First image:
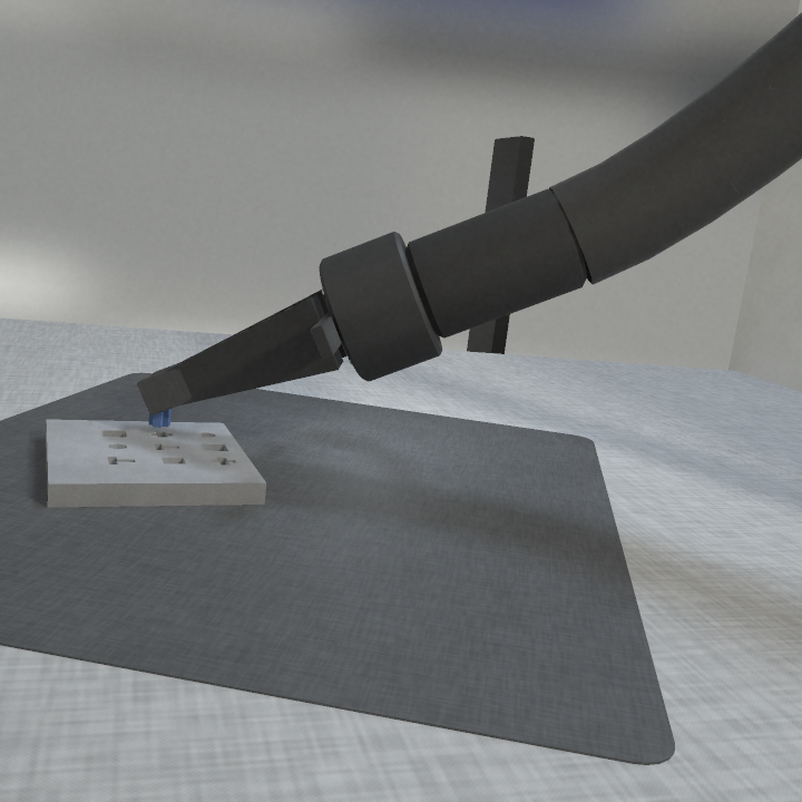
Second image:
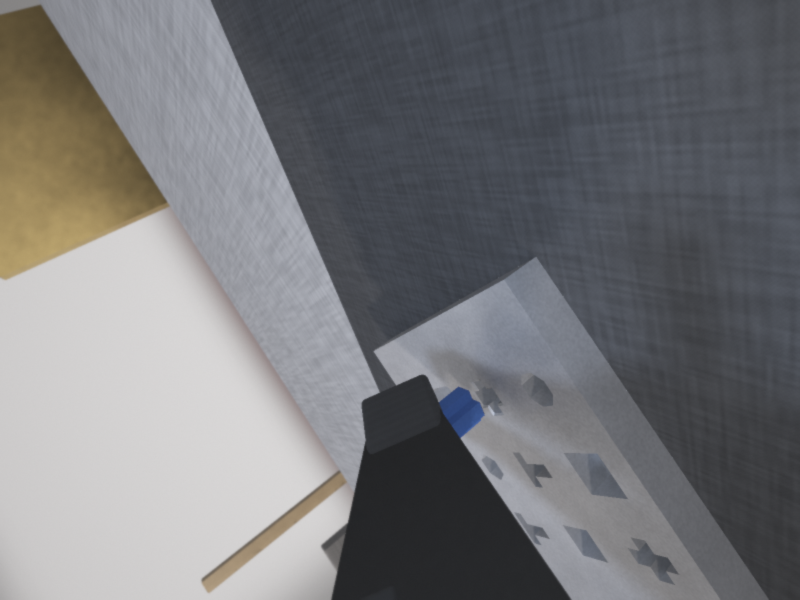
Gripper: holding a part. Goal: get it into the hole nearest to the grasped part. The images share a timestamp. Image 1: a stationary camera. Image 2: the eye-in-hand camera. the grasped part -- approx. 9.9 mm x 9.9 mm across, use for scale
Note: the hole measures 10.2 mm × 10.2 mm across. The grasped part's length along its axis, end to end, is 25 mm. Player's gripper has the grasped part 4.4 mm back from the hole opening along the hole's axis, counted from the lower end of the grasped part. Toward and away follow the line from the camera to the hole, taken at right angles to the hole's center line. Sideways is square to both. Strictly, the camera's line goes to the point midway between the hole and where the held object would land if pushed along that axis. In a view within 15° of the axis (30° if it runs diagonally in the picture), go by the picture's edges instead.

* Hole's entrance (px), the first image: (161, 434)
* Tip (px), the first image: (159, 425)
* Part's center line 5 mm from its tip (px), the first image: (160, 415)
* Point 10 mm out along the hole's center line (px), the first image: (162, 415)
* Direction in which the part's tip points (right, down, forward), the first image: [-0.12, 0.97, 0.20]
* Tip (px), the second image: (470, 402)
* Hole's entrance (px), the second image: (487, 398)
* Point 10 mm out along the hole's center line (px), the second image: (460, 420)
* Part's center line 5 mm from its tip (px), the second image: (456, 414)
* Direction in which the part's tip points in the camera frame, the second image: [0.76, -0.50, 0.42]
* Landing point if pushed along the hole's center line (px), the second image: (481, 393)
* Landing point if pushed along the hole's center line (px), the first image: (158, 433)

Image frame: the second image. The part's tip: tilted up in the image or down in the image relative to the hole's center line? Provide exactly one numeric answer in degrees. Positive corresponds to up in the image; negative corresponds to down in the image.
0

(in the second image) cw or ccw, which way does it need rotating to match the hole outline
ccw

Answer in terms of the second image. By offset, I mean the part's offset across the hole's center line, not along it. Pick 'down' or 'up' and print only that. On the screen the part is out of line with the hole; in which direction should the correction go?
down

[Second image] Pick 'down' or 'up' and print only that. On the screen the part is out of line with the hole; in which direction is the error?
up
